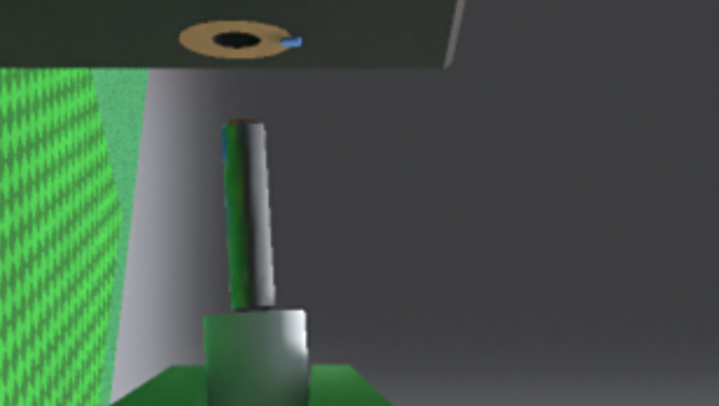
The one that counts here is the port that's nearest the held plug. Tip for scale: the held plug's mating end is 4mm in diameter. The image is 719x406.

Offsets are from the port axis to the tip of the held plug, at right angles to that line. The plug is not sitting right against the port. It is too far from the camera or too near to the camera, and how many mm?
Too far from the camera, by 1.2 mm.
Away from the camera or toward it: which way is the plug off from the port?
away
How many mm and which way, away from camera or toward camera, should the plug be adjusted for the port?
1.2 mm toward the camera.
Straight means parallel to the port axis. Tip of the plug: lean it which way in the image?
Right
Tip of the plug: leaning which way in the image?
Left
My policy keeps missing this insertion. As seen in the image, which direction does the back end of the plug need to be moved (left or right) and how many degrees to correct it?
Left, 5 degrees
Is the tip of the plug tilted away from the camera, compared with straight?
No
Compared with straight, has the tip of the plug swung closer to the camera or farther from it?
closer
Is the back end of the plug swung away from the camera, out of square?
Yes
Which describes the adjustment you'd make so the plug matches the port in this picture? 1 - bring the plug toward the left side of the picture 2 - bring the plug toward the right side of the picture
1
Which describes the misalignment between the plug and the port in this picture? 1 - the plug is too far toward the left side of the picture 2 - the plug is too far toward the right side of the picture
2
